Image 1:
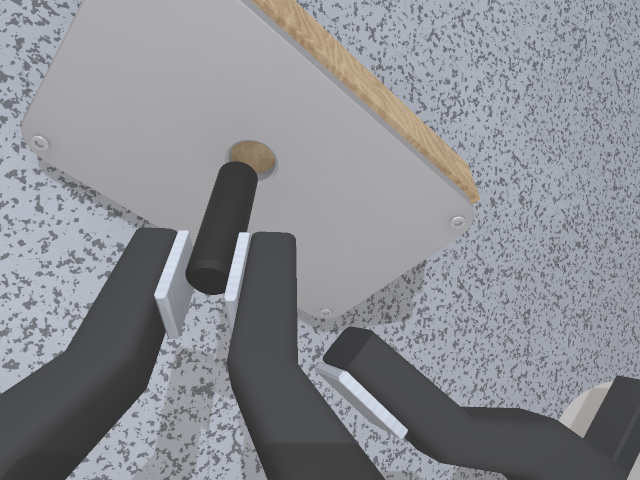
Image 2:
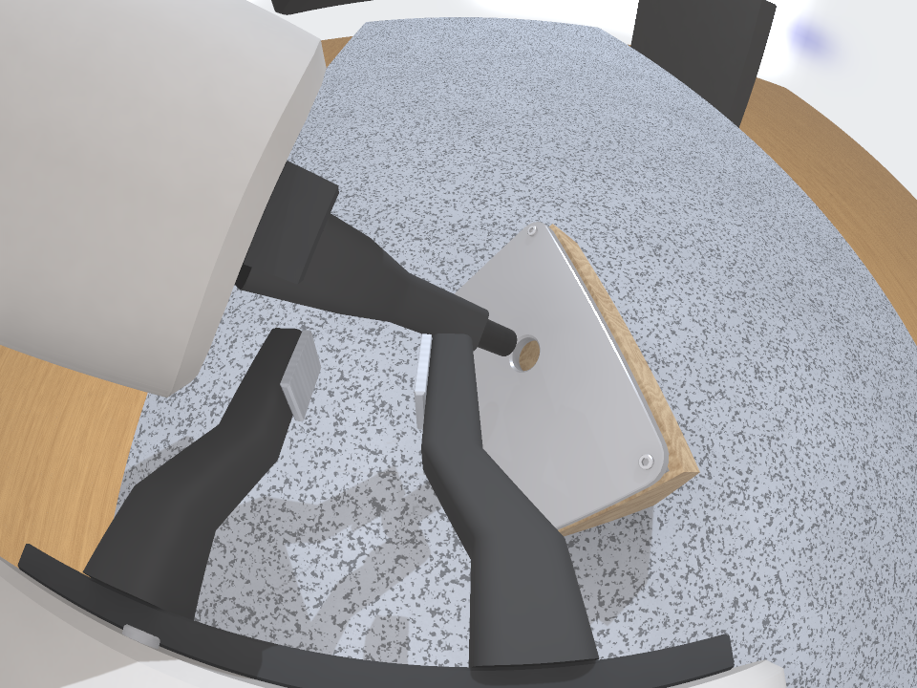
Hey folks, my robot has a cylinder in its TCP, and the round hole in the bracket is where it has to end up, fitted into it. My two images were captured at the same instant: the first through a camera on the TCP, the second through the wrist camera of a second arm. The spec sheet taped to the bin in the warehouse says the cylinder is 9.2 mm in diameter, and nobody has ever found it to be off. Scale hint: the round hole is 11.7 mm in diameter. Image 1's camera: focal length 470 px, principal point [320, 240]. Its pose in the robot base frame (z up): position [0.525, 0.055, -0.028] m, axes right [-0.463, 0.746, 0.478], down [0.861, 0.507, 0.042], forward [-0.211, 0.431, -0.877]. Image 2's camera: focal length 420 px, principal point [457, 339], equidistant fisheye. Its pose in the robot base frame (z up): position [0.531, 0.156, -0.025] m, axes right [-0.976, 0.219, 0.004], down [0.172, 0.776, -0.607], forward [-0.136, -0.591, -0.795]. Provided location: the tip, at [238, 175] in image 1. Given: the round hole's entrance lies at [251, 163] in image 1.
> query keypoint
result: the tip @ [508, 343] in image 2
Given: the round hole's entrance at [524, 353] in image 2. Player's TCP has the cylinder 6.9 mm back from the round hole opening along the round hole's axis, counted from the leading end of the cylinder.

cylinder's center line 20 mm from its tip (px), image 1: [223, 232]
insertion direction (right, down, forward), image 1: [0.03, -0.67, 0.74]
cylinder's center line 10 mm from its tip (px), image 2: [487, 334]
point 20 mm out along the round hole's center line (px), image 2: [483, 336]
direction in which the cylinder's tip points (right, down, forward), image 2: [0.73, 0.27, 0.63]
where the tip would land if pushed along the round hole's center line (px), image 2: [521, 349]
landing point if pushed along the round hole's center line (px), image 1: [243, 159]
